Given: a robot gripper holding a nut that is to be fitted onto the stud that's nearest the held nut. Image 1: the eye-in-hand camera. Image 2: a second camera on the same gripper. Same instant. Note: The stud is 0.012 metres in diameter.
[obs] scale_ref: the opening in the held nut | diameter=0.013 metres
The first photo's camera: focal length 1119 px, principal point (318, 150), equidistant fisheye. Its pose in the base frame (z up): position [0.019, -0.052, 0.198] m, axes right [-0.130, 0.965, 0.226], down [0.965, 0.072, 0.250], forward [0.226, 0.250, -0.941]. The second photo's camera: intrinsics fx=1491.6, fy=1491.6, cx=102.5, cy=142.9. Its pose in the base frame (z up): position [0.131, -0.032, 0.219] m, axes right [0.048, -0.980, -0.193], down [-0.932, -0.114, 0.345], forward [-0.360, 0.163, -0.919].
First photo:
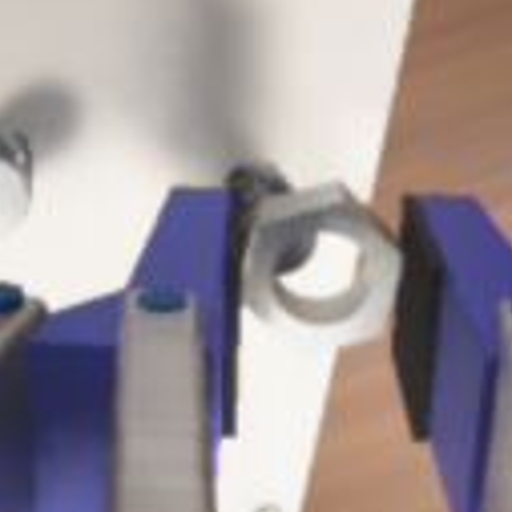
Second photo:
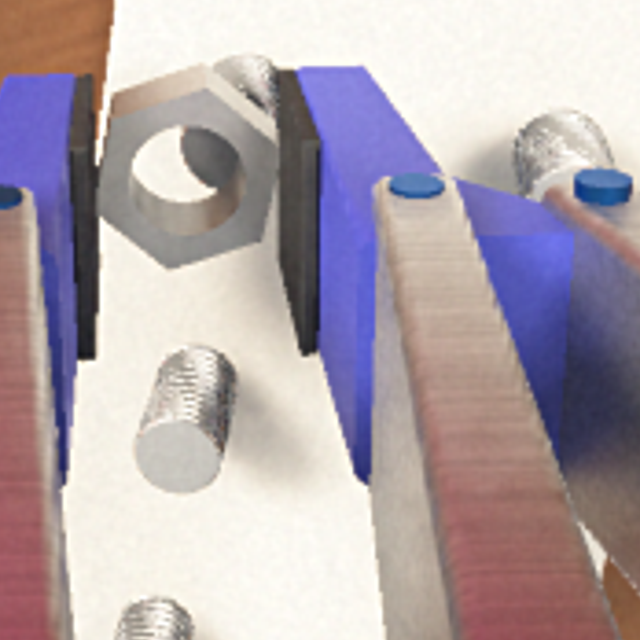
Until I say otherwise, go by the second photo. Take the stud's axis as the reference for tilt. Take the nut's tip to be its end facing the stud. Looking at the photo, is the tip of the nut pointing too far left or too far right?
It's pointing too far left.

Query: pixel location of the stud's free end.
(227, 148)

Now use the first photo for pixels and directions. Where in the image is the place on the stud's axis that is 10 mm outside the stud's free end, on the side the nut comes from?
(294, 264)

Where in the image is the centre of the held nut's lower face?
(318, 253)

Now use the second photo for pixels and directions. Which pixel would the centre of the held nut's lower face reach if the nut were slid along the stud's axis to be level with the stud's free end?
(188, 140)

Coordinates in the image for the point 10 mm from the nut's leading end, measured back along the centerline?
(187, 180)

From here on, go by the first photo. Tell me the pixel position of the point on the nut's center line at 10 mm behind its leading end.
(321, 280)

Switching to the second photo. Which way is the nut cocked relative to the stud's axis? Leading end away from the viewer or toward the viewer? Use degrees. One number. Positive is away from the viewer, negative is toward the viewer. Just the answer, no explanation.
+4

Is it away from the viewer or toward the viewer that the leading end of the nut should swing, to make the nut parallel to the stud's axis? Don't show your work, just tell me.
toward

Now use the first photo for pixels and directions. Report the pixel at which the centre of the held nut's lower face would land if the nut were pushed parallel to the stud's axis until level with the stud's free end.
(312, 244)

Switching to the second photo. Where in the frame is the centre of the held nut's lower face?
(184, 150)

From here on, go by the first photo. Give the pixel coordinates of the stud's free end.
(280, 239)

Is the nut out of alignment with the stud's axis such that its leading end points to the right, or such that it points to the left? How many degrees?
right, 10 degrees

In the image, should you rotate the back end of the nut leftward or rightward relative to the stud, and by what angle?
Rightward, 10°

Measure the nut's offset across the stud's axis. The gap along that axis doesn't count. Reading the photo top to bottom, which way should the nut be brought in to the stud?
Toward the top

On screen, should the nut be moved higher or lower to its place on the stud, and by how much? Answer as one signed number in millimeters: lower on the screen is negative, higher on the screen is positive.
+1 mm
